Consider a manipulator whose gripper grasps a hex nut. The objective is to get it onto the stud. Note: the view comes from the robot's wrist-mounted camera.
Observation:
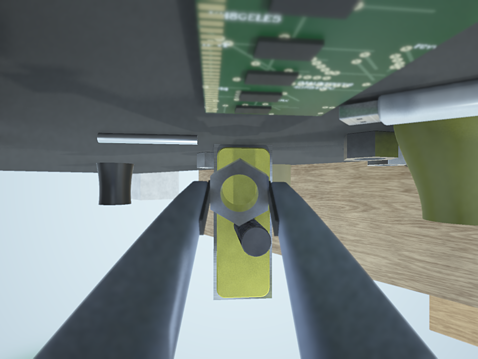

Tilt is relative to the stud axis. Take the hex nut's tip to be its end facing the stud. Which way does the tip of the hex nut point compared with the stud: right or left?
Right
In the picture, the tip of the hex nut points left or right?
right
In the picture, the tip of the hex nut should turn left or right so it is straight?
left
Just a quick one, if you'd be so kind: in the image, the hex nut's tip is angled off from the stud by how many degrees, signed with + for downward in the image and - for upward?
-8°
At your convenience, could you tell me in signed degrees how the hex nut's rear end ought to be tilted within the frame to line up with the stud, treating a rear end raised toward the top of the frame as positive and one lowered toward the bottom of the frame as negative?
+8°
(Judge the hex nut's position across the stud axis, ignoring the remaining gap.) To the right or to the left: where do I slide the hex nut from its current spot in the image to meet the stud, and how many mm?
To the right, 9.1 mm
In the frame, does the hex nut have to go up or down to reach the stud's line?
It has to go down in the frame.
